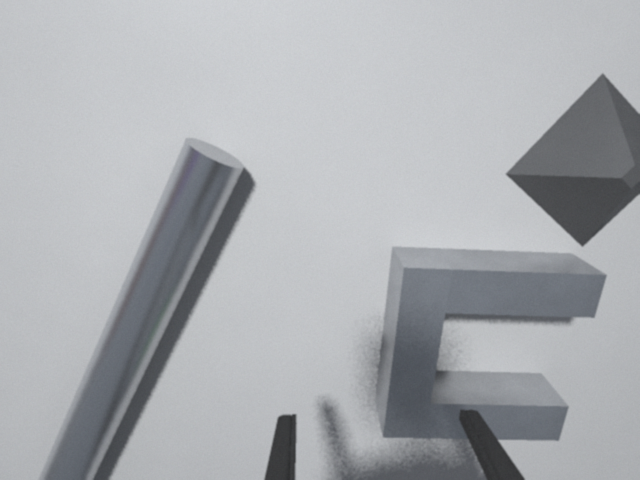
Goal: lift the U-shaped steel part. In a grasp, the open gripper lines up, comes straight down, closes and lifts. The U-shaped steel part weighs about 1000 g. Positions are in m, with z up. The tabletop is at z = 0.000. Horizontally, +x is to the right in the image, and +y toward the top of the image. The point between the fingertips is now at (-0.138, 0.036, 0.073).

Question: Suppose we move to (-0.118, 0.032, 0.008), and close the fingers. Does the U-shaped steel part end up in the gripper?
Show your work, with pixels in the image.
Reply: Open fingertips: (340, 332) and (456, 330)
Their height above the table: 0.008 m
Way in: clear.
The fingers overlap it by 0.019 m from their tips.
Width at the pads: 0.021 m
Once gripped, the pads press on it head-on.
Weight: about 1000 g
Center of mass: (462, 345), 0.029 m horizontally from the middle of where it's gripped
The pads can hold that.
Answer: Yes

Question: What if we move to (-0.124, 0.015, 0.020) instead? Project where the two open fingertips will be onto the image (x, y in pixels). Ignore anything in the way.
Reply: (328, 376) and (447, 373)

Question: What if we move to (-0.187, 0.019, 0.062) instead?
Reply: (172, 436) and (323, 432)

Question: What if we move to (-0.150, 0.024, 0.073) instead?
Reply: (266, 445) and (425, 440)

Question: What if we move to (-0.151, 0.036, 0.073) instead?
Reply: (262, 418) and (425, 414)
